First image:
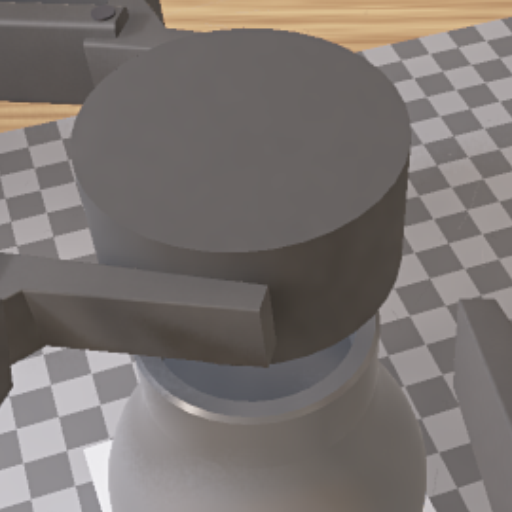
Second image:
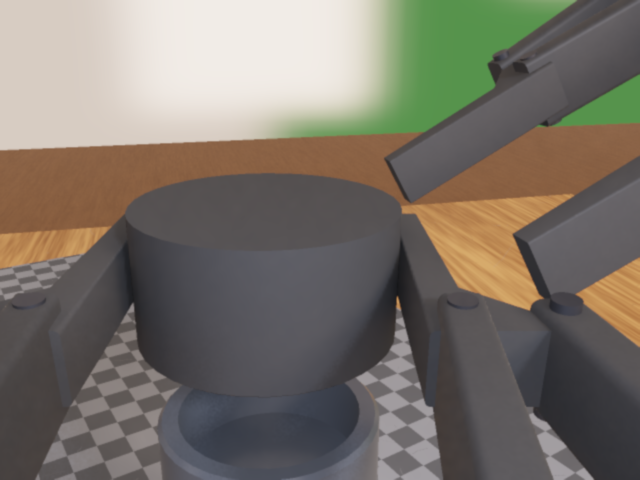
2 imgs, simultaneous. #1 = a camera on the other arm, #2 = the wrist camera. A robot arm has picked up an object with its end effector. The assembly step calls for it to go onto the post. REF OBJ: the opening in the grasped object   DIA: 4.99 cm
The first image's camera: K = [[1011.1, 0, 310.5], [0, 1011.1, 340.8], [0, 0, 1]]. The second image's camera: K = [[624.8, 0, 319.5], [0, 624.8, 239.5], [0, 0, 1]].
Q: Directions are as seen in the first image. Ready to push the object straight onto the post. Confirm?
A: Yes. It's lined up and straight, so push it straight on.
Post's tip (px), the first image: [255, 318]
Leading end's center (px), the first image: [251, 247]
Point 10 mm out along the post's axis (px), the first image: [252, 282]
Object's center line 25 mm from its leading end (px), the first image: [241, 136]
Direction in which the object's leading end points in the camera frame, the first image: [0.02, 0.62, 0.78]
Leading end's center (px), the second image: [268, 326]
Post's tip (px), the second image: [269, 408]
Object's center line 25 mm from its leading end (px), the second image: [266, 212]
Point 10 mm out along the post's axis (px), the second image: [268, 368]
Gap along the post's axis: 20 mm
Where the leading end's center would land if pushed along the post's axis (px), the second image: [270, 406]
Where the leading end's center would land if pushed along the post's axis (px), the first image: [257, 319]
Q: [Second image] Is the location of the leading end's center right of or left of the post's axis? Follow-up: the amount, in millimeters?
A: 0 mm
